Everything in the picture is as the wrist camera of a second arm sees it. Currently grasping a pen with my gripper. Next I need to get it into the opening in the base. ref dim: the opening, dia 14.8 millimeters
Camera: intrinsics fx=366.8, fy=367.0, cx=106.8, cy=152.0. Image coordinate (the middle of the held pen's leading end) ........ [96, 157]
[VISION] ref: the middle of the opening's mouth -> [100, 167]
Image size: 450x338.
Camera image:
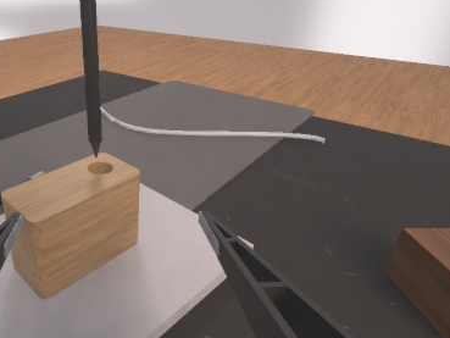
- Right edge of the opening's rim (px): [112, 167]
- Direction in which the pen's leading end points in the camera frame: [0.04, 0.90, 0.44]
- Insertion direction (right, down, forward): [0.02, 0.89, 0.45]
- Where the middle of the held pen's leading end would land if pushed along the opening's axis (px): [96, 164]
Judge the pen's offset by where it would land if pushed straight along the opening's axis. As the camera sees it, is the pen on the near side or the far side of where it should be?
the far side
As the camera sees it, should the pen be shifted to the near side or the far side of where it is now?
the near side
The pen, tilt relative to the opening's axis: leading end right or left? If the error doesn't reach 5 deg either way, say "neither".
neither
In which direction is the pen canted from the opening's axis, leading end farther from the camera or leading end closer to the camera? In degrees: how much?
1 deg closer
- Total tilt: 1 deg
